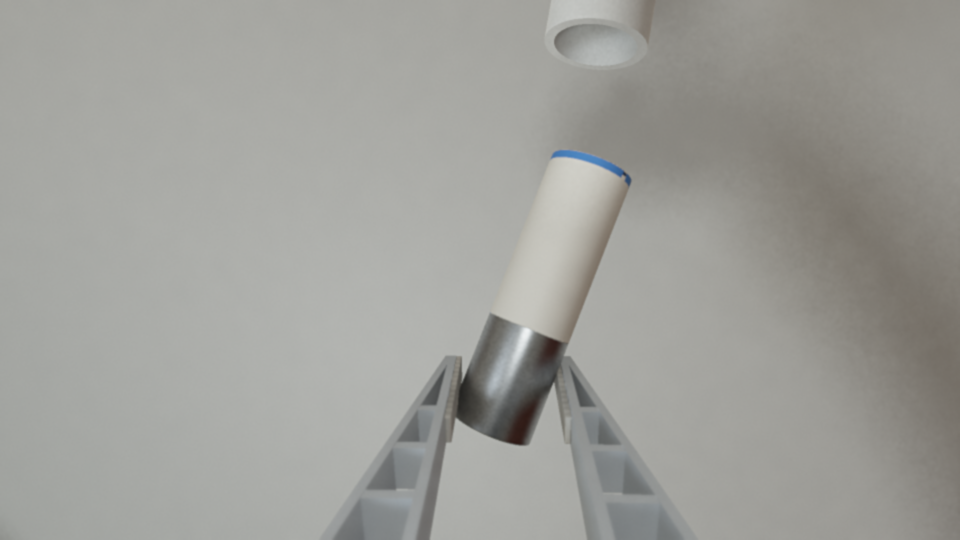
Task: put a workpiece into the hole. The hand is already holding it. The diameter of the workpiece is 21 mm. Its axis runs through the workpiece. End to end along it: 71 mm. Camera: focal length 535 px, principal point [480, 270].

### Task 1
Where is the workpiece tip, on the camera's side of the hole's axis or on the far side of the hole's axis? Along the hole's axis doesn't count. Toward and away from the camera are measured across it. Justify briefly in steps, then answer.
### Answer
Tip at [591, 167], hole at [594, 46]
Gap along the axis ≈ 32.4 mm
Pushed straight in, it lands at [612, 44]
Its miss has a component of 3.3 px towards the camera
Scale that way ≈ 1.94 px/mm
Offset = 3.3 / 1.94 = 1.7 mm
So: Camera's side
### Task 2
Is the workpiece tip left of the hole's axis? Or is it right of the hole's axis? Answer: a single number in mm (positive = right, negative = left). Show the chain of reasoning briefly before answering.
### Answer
Tip at [591, 167], hole at [594, 46]
Gap along the axis ≈ 32.4 mm
Pushed straight in, it lands at [612, 44]
Its miss has a component of 17.2 px right
Scale that way ≈ 3.92 px/mm
Offset = 17.2 / 3.92 = 4.4 mm
So: 4.4
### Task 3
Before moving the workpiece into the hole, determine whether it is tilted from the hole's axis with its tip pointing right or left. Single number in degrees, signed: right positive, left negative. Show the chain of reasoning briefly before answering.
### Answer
Tip at [591, 167]
50 mm back along its center line: [519, 351]
If it were straight, that would be at [558, 363]
The difference has a component of 40.2 px left
At about 4.06 px/mm, that's 40.2 / 4.06 = 9.9 mm
Its rear end leans asin(9.9 / 50) = 11° that way, so its tip points right
So: 11
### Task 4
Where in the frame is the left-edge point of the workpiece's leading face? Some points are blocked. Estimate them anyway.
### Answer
[552, 154]
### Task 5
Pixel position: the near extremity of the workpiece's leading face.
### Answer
[594, 154]
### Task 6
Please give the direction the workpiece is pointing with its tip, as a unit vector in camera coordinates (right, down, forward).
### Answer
[0.37, -0.93, 0.05]
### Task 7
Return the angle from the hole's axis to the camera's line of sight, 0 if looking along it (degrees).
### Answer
63
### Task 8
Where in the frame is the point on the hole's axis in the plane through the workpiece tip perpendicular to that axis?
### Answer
[574, 166]
